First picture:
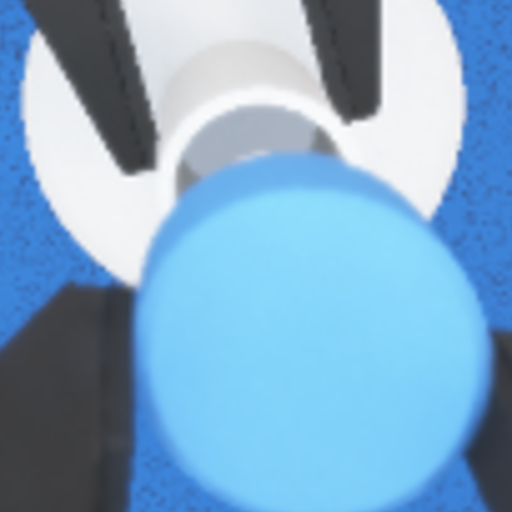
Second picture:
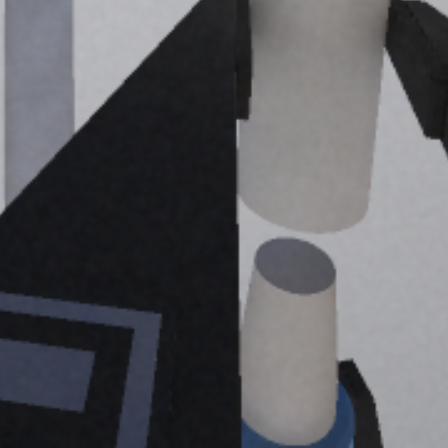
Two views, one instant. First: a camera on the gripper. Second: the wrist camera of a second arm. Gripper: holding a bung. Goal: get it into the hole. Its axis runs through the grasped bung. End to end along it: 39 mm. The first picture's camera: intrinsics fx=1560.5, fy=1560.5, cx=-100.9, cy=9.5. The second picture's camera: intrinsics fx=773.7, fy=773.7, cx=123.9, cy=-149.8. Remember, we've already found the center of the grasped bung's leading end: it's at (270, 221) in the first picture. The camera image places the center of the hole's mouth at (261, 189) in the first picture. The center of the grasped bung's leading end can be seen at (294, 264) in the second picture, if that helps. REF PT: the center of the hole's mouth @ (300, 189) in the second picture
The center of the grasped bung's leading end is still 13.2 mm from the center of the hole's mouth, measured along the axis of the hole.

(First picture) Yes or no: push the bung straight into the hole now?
Yes. It's lined up and straight, so push it straight in.
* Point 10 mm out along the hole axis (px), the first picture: (268, 213)
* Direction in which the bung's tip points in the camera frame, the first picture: [0.17, -0.10, 0.98]
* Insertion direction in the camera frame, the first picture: [0.17, -0.10, 0.98]
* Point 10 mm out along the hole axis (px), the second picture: (296, 246)
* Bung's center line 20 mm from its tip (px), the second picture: (285, 372)
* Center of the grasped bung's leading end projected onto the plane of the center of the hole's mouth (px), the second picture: (301, 189)
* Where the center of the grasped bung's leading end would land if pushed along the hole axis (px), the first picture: (262, 189)
